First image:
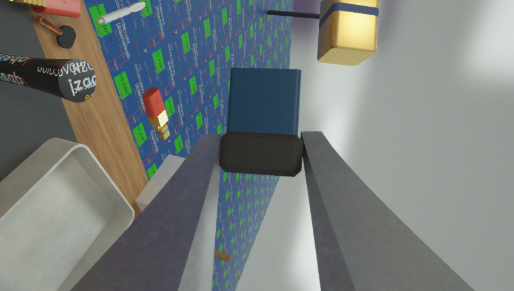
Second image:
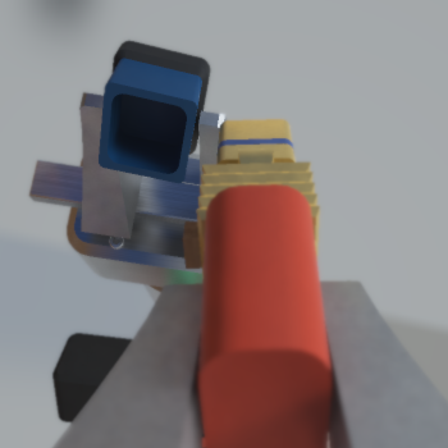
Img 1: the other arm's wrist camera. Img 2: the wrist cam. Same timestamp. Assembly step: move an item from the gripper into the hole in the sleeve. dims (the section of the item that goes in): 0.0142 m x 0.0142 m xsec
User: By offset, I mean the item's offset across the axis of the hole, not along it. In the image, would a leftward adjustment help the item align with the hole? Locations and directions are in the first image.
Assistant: Yes
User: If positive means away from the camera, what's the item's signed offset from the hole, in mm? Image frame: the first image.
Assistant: +6 mm
